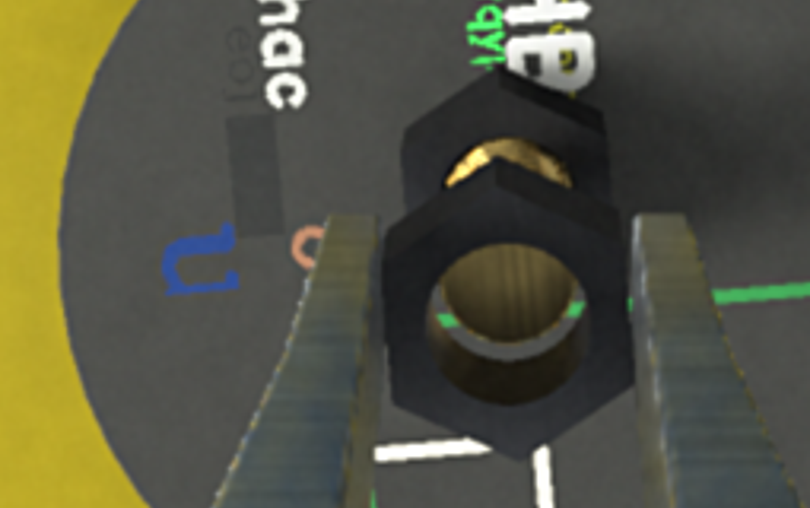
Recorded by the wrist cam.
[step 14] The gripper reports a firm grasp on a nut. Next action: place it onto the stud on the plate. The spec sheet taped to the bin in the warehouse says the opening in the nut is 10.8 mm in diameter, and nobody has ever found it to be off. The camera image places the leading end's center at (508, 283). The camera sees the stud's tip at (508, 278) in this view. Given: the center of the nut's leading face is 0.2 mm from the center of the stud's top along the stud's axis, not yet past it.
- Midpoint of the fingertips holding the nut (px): (508, 280)
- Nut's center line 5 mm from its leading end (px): (508, 307)
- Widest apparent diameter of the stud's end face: 139 px
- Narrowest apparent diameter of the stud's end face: 135 px
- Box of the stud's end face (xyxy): [439, 210, 578, 346]
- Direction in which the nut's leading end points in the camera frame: [0.00, -0.07, 1.00]
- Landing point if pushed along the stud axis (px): (508, 282)
